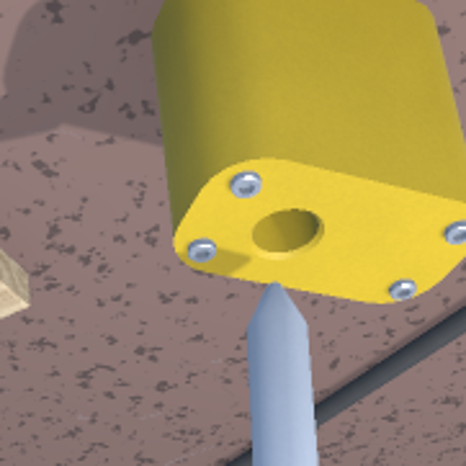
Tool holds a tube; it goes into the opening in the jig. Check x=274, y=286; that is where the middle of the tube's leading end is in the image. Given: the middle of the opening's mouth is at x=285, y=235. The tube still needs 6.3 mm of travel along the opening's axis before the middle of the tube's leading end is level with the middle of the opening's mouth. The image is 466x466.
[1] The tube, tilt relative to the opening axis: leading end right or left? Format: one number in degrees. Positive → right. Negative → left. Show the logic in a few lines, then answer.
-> Leading end at x=274, y=286
30 mm back along its center line: x=284, y=452
If it were straight, that would be at x=300, y=458
The difference has a component of 14.2 px left
At about 7.0 px/mm, that's 14.2 / 7.0 = 2.0 mm
Its back end leans asin(2.0 / 30) = 4° that way, so its leading end points right
Final answer: 4

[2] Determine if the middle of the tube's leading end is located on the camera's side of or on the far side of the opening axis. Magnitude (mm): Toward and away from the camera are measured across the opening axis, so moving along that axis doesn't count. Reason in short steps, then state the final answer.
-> Leading end at x=274, y=286, opening at x=285, y=235
Gap along the axis ≈ 6.3 mm
Pushed straight in, it lands at x=268, y=253
Its miss has a component of 14.4 px away from the camera
Scale that way ≈ 4.0 px/mm
Offset = 14.4 / 4.0 = 3.6 mm
Final answer: 3.6 mm to the far side

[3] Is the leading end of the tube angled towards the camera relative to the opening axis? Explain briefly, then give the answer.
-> Leading end at x=274, y=286
30 mm back along its center line: x=284, y=452
If it were straight, that would be at x=300, y=458
The difference has a component of 7.0 px towards the camera
At about 3.04 px/mm, that's 7.0 / 3.04 = 2.3 mm
Its back end leans asin(2.3 / 30) = 4° that way, so its leading end points away from the camera
Final answer: No

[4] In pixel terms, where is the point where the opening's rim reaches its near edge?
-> x=282, y=213

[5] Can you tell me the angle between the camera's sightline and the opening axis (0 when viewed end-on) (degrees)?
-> 53

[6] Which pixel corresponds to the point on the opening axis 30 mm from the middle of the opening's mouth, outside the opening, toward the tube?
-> x=313, y=404

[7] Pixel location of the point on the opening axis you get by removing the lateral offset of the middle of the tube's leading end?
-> x=291, y=269

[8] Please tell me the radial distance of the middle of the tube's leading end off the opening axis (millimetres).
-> 4.7
